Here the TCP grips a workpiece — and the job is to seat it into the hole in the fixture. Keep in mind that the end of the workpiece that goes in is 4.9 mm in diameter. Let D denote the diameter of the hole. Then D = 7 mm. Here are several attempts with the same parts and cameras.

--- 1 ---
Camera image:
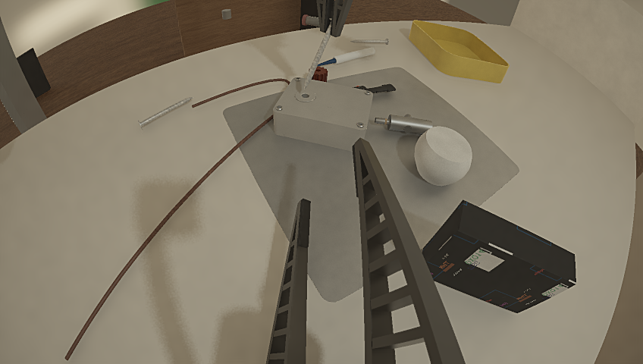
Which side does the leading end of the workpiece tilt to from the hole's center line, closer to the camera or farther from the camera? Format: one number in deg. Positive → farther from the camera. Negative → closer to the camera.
-20

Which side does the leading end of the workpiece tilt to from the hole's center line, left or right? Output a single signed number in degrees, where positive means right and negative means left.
-20

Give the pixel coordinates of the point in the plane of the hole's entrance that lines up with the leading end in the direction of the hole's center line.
[303, 97]

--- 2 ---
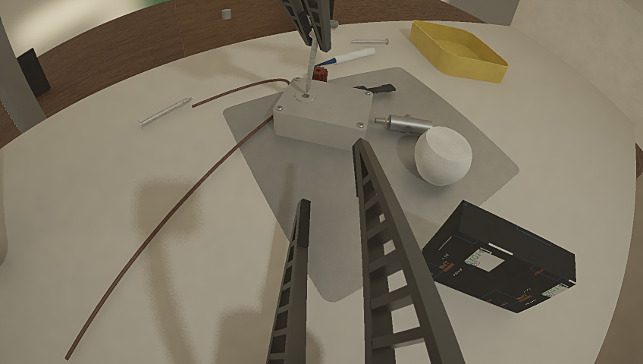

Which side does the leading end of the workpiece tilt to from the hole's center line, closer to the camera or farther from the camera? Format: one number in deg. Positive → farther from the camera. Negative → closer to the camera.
14

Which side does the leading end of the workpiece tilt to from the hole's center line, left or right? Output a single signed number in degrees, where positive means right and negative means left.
-4

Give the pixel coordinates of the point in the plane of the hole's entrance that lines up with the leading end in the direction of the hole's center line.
[306, 95]

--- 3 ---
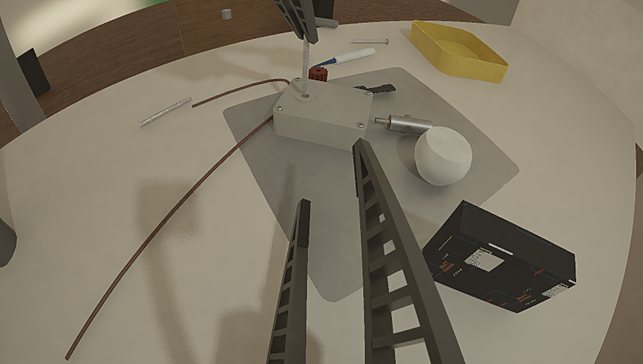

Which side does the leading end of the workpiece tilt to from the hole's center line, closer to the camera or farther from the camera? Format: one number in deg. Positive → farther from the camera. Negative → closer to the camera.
0

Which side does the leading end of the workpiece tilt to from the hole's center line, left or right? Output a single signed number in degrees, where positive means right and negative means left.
0

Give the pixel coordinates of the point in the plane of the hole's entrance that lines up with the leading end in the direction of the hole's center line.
[304, 95]
